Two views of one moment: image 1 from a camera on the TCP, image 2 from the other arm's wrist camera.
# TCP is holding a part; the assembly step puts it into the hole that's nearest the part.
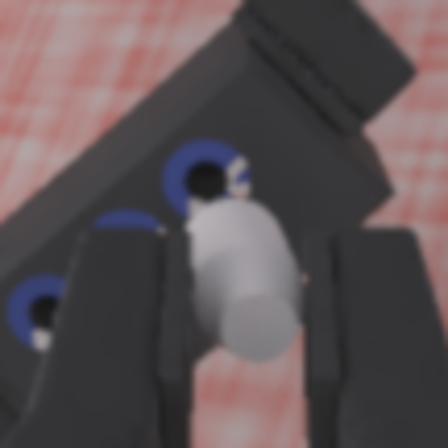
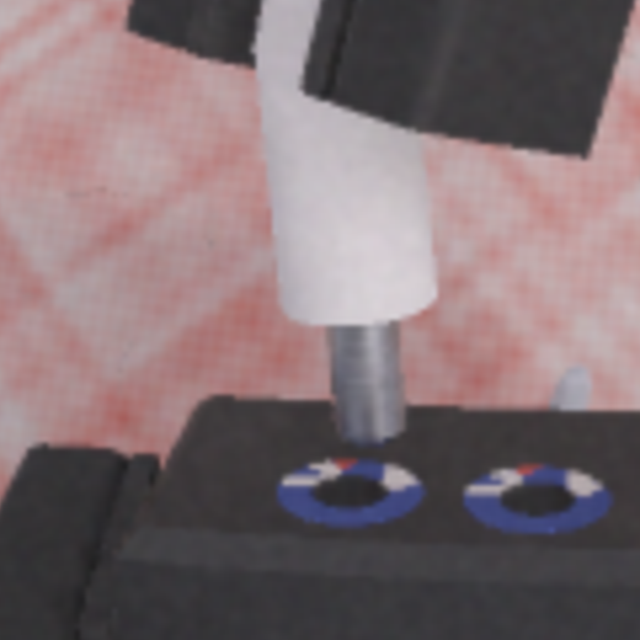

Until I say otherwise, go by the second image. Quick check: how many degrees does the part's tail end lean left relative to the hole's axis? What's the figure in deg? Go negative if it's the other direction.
4.7
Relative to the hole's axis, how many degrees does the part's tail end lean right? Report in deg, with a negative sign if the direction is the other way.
-4.7
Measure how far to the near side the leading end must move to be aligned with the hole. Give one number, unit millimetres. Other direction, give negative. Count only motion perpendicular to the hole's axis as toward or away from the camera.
4.2
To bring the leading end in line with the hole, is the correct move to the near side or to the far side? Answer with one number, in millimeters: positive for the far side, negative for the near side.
-4.2
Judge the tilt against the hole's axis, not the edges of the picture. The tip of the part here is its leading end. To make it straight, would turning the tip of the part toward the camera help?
No
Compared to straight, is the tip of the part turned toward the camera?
Yes
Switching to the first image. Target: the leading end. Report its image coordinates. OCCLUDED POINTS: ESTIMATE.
[223, 218]
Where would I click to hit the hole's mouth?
[206, 181]
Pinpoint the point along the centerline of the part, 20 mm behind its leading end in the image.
[240, 270]
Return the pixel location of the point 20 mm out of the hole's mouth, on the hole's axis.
[206, 235]
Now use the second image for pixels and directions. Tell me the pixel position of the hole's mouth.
[349, 492]
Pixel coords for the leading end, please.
[373, 436]
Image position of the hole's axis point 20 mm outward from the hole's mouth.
[345, 238]
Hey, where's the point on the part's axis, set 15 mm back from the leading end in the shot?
[353, 248]
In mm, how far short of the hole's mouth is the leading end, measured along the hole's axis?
2.7 mm
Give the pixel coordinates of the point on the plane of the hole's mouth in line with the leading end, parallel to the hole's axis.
[374, 467]
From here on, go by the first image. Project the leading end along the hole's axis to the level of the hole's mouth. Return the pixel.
[223, 211]
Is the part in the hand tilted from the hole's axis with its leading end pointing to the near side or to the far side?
far side
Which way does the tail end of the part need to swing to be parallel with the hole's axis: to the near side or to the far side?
far side
